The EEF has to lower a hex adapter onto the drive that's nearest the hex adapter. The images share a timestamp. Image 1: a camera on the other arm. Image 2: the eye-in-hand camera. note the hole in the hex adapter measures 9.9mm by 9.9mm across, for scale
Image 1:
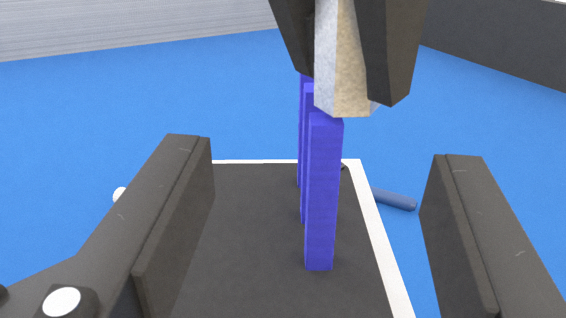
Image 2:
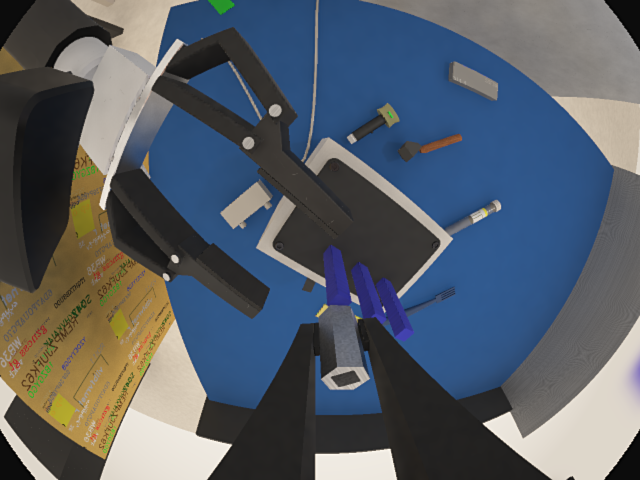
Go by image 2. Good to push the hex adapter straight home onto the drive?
No. Roll the hex adapter 32.0° anticlockwise, as seen from its rear end. Move the hex adapter 2 mm to the right and 7 mm toward the viewer. Then guide it straight on.
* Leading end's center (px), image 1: [347, 105]
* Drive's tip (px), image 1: [326, 118]
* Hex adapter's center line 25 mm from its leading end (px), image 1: [352, 19]
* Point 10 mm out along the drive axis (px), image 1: [328, 86]
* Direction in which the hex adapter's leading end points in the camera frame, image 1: [0.02, 0.86, 0.51]
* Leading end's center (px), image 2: [337, 317]
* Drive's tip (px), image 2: [339, 303]
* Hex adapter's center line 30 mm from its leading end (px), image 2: [343, 363]
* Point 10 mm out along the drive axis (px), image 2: [341, 317]
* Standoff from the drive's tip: 3 mm
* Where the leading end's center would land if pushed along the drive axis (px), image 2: [337, 314]
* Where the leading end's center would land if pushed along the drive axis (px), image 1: [346, 113]
